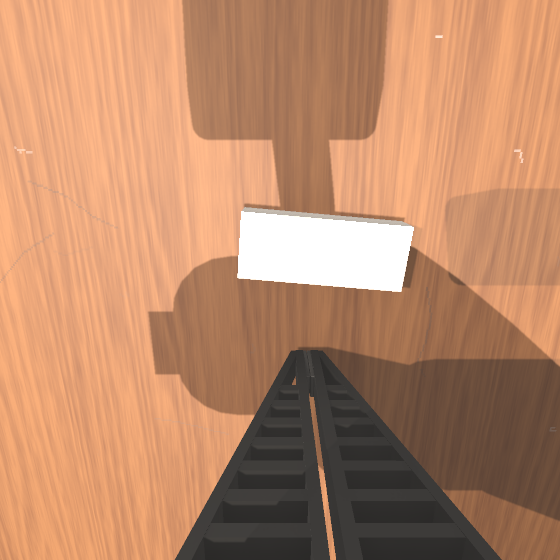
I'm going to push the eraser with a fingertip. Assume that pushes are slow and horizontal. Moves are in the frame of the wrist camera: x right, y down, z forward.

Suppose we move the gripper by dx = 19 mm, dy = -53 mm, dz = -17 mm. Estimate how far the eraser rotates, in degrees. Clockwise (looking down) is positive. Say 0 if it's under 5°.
-38

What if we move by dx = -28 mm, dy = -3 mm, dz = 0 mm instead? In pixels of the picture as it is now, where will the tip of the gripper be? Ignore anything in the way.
[231, 352]

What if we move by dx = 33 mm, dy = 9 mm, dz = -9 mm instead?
[403, 391]
